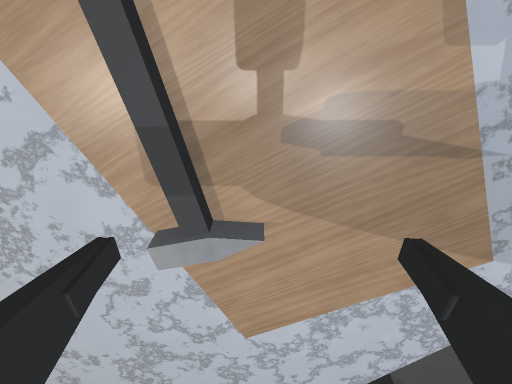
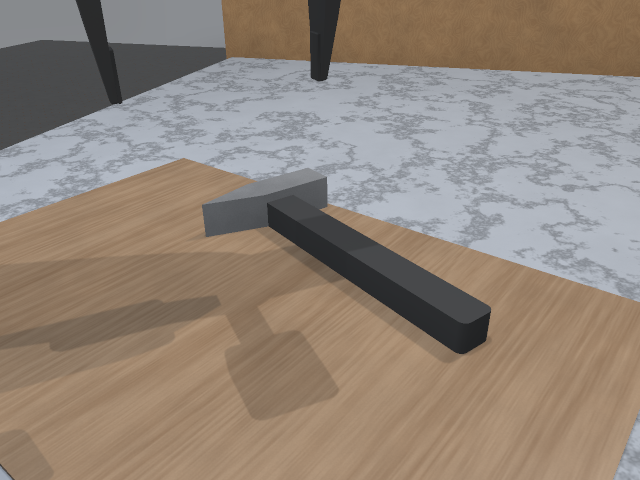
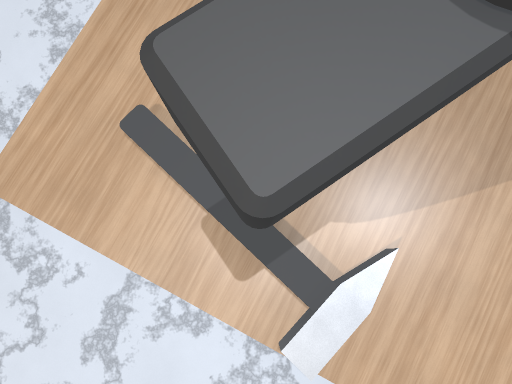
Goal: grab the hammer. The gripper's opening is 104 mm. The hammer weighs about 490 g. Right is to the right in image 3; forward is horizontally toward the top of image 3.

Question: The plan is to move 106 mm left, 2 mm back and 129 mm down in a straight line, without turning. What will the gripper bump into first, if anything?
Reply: The table
